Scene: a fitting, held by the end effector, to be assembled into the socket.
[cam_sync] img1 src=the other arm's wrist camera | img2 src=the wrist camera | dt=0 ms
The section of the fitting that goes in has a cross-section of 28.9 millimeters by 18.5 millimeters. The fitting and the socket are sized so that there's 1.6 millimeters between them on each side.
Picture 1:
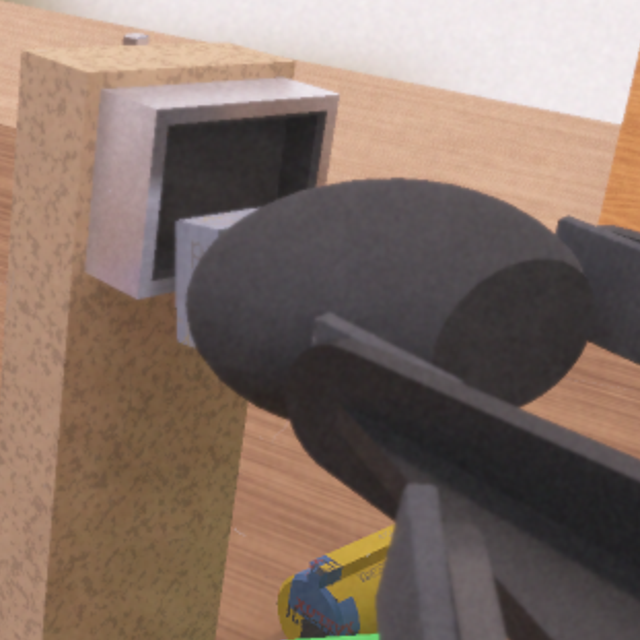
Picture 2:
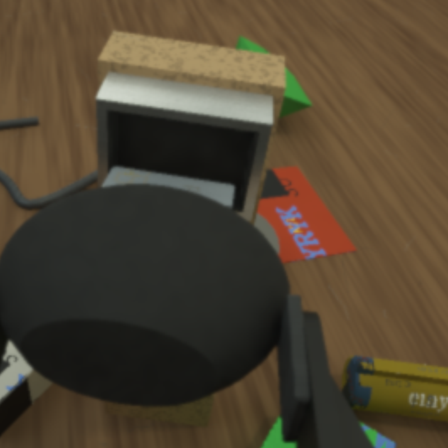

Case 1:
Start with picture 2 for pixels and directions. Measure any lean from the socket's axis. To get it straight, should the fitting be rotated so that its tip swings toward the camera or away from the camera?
Toward the camera
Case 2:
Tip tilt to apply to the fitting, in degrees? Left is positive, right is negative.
+3.5°
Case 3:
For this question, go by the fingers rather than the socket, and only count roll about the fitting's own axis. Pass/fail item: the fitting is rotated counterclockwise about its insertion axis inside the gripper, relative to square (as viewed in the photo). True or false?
False
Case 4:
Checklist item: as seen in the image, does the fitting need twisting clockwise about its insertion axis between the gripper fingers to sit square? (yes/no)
No
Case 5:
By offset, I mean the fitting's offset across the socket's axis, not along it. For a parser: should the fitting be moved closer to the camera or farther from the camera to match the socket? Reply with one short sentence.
It should be moved closer to the camera.
